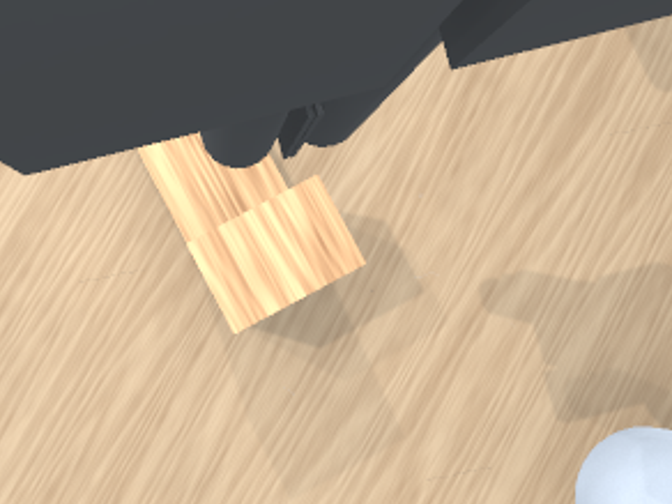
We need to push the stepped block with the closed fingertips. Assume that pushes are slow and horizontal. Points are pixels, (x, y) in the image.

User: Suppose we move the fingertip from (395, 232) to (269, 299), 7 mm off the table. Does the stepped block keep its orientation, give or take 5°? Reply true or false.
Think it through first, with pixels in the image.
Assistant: In the image, it goes mostly left.
The center of mass is at (252, 235). Projected to the push's height, it's at (249, 239).
The push's line passes below the center of mass.
Pushing left, below the center of mass, turns it clockwise.
Answer: false
